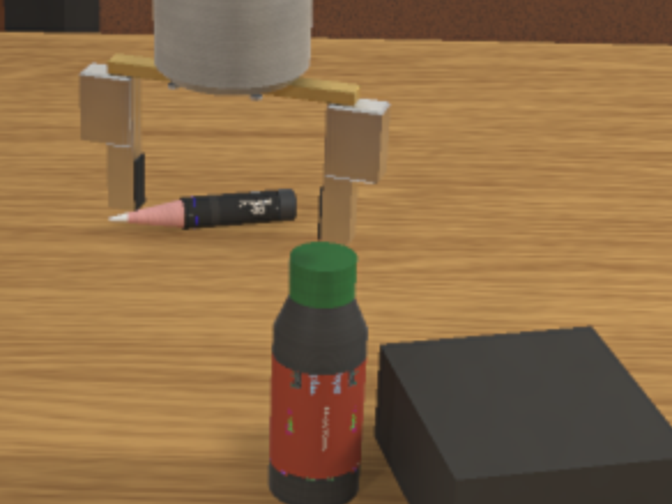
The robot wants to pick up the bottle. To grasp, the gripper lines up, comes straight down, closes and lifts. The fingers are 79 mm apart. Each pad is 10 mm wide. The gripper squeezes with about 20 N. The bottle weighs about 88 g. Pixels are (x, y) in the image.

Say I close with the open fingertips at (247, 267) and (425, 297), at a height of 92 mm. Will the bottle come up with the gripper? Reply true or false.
false
